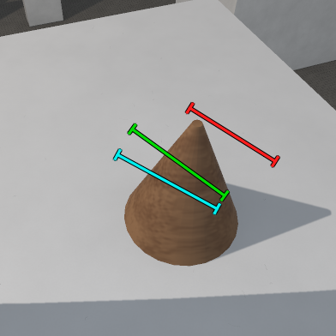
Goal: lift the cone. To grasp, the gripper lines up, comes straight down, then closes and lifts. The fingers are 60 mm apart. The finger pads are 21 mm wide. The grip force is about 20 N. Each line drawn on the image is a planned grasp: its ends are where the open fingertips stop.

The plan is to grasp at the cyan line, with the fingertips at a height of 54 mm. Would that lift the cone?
No.
